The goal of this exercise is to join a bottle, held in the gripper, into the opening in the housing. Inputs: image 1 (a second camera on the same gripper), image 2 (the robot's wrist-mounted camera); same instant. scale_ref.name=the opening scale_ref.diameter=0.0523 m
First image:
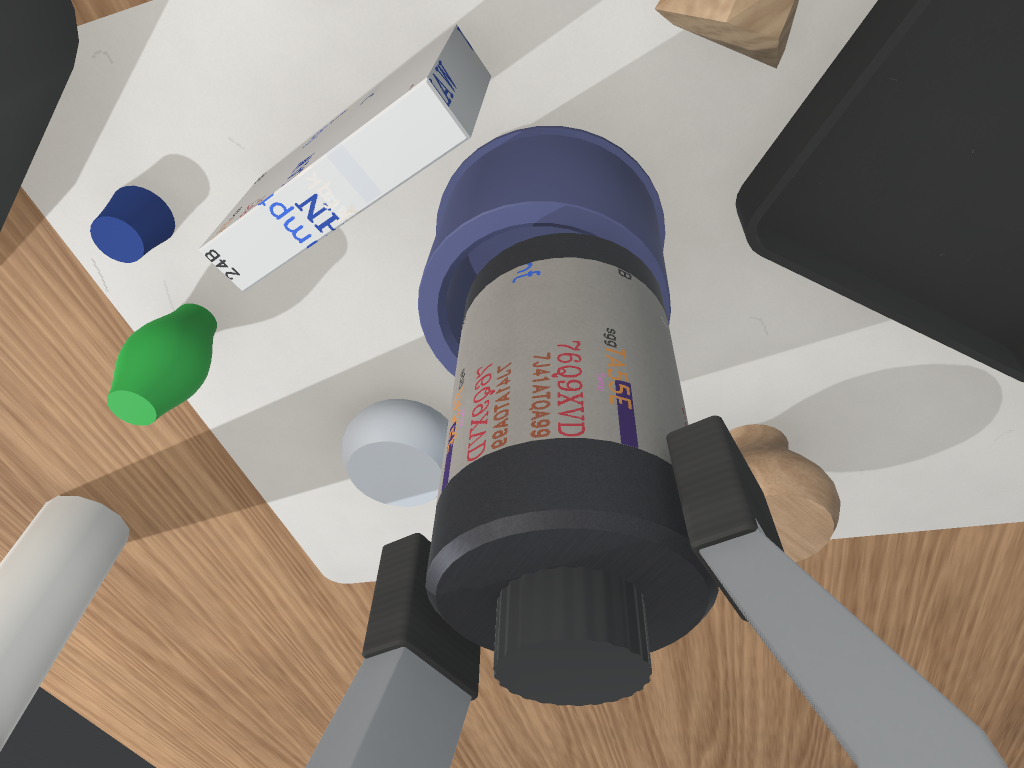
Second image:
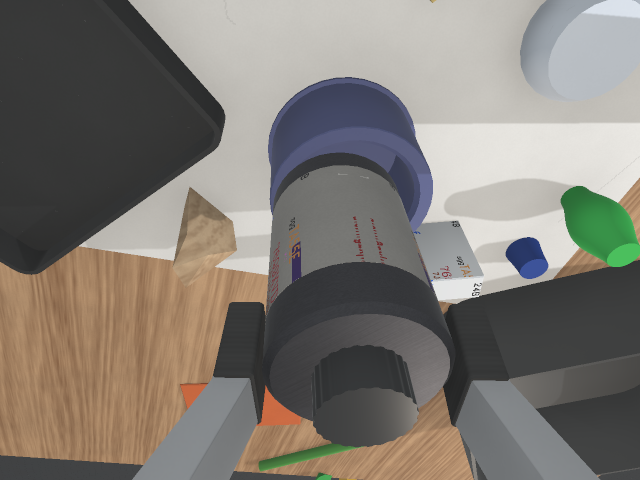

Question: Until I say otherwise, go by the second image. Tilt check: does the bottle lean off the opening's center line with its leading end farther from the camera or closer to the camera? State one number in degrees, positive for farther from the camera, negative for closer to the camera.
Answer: 4
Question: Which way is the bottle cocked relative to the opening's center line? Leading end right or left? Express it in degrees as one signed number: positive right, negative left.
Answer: 0
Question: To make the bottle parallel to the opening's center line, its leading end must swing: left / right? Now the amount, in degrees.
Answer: 0°
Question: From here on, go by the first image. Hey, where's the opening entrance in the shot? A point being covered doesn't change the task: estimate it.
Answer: [542, 318]
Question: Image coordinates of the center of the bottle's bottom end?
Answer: [563, 314]
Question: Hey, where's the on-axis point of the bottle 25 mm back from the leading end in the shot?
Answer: [565, 381]
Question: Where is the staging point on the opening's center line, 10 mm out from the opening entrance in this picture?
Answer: [540, 341]
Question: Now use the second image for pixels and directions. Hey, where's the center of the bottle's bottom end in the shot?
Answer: [336, 207]
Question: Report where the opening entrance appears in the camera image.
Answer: [351, 202]
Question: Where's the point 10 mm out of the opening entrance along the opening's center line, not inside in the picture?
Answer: [354, 217]
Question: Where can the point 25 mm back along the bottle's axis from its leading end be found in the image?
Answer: [341, 245]
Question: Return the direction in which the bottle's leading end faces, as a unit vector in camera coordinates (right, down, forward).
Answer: [-0.05, -0.60, 0.80]
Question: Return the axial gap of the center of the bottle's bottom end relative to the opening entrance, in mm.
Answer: 2.9
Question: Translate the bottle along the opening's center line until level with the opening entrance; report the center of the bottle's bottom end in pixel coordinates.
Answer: [335, 203]
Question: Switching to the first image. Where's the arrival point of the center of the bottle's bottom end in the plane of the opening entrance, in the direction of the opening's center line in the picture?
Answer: [563, 308]
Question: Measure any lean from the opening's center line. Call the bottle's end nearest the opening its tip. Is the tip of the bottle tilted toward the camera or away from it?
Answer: toward
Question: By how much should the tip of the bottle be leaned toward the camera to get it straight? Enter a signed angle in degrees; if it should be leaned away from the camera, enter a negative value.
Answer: -3°
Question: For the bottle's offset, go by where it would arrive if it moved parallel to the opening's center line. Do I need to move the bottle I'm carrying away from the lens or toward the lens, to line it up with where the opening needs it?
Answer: I need to move it away from the lens.
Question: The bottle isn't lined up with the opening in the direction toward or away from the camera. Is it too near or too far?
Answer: Too near
